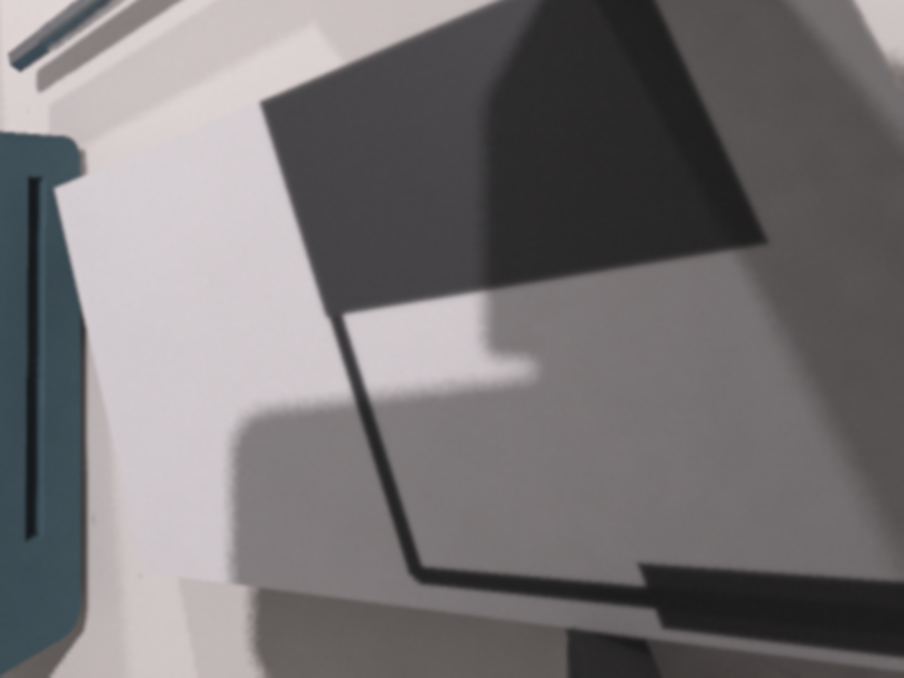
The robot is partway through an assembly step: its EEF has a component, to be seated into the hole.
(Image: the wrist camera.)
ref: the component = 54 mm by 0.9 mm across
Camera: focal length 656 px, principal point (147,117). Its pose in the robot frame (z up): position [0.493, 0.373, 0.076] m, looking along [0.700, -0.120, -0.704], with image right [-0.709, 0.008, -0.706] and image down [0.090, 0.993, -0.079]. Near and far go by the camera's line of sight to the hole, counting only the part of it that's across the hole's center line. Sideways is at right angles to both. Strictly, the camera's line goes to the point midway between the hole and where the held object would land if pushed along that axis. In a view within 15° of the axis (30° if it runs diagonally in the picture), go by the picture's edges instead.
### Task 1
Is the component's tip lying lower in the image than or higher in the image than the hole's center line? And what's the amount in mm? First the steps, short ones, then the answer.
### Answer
Tip at (97,367), hole at (35,351)
Gap along the axis ≈ 14.9 mm
Pushed straight in, it lands at (37,352)
Its miss has a component of 0.1 px down in the image
Scale that way ≈ 6.65 px/mm
Offset = 0.1 / 6.65 = 0.0 mm
So: 0.0 mm

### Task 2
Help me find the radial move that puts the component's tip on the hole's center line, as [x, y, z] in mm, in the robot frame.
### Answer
[0.0, -0.1, 0.3]

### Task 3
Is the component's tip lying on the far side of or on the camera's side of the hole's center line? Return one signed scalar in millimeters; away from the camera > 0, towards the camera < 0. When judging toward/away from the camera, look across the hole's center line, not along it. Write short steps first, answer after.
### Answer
Tip at (97,367), hole at (35,351)
Gap along the axis ≈ 14.9 mm
Pushed straight in, it lands at (37,352)
Its miss has a component of 1.8 px away from the camera
Scale that way ≈ 4.94 px/mm
Offset = 1.8 / 4.94 = 0.4 mm
So: +0.4

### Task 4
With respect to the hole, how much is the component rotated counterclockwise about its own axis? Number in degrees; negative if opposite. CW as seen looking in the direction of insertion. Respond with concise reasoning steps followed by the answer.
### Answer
Across its tip, its midline runs from (58,197) to (141,559)
Matched to the hole, that would run from (70,196) to (129,567)
So it's rolled about 5° counterclockwise
So: +5

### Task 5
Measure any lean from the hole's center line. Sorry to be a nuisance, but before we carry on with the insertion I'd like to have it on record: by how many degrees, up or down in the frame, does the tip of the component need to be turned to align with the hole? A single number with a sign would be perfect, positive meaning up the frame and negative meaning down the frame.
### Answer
+14°

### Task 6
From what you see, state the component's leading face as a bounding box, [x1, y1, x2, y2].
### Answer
[55, 197, 144, 561]

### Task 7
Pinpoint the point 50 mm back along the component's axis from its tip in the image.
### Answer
(435,317)

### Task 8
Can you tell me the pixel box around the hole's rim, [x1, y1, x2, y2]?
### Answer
[25, 176, 44, 542]

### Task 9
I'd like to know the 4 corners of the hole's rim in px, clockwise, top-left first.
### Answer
(28,176), (44,177), (42,535), (25,542)

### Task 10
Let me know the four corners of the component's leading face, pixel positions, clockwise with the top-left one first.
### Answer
(55,197), (60,197), (144,557), (139,561)

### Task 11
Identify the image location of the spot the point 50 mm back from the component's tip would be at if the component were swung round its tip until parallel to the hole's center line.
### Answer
(452,458)
